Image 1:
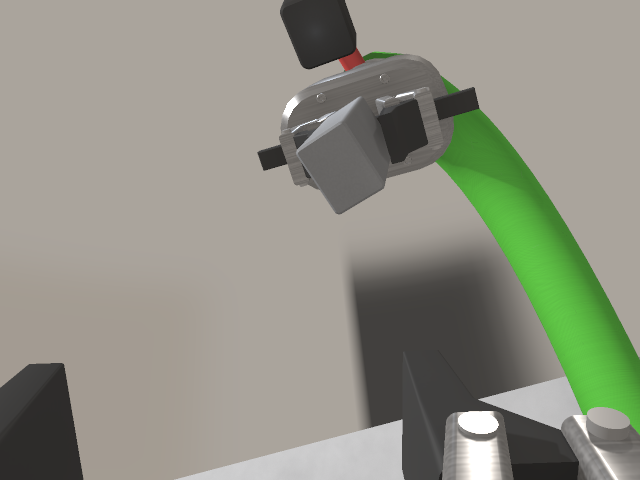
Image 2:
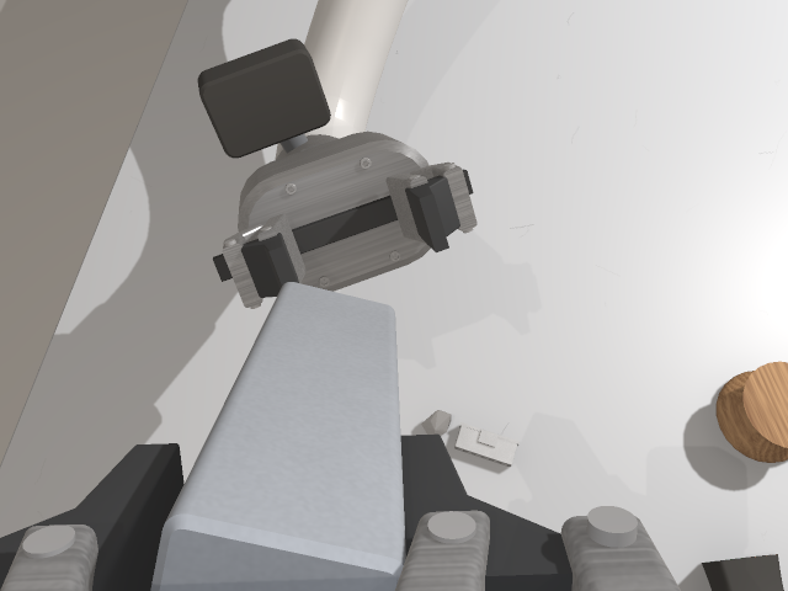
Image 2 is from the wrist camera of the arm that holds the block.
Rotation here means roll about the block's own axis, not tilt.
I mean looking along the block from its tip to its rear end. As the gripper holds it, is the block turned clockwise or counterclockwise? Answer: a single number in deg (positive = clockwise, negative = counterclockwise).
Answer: -16

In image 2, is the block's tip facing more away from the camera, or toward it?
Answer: away

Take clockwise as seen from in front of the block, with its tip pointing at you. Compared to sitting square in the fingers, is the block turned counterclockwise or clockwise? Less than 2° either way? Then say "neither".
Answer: counterclockwise
